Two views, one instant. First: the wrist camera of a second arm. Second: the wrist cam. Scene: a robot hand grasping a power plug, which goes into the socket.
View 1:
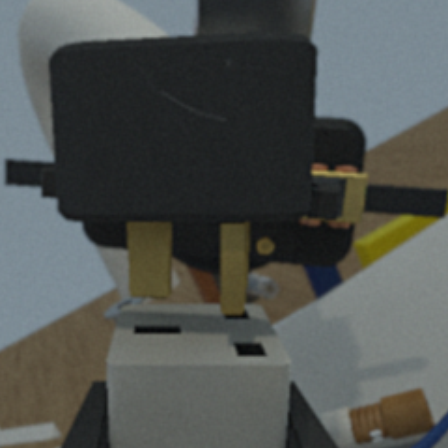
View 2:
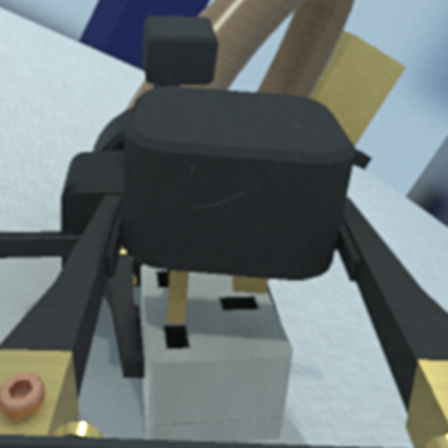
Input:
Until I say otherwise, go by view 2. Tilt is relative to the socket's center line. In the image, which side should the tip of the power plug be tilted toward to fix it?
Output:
Right
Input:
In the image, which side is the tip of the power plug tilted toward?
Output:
Left
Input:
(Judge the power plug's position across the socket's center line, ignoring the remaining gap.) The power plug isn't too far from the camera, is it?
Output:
No, it isn't.
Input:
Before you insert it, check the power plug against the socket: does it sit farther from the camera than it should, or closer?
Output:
Closer
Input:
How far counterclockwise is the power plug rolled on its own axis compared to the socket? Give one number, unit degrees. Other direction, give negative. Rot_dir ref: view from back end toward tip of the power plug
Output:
-9
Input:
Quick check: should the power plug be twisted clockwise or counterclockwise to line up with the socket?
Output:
counterclockwise
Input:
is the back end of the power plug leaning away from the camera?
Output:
no
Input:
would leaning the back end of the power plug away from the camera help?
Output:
yes
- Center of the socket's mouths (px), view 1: (194, 329)
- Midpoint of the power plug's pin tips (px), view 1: (188, 297)
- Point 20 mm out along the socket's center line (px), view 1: (196, 230)
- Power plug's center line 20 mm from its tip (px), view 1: (187, 194)
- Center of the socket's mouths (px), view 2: (209, 304)
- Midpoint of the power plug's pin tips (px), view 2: (217, 286)
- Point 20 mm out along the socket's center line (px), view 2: (214, 233)
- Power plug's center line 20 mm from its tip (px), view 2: (225, 214)
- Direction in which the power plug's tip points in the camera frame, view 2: [-0.06, 0.93, 0.37]
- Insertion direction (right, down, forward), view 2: [-0.04, 0.95, 0.32]
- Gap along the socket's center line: 6 mm
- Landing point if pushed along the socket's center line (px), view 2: (215, 308)
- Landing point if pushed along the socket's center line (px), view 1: (187, 327)
